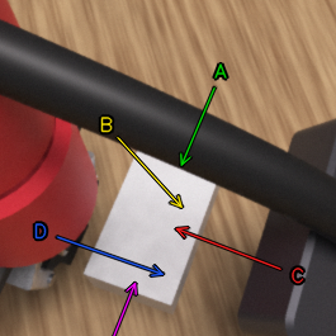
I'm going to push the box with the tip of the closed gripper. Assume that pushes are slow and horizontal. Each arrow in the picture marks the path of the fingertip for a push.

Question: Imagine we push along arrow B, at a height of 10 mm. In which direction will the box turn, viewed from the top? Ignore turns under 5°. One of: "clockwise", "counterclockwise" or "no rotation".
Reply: clockwise
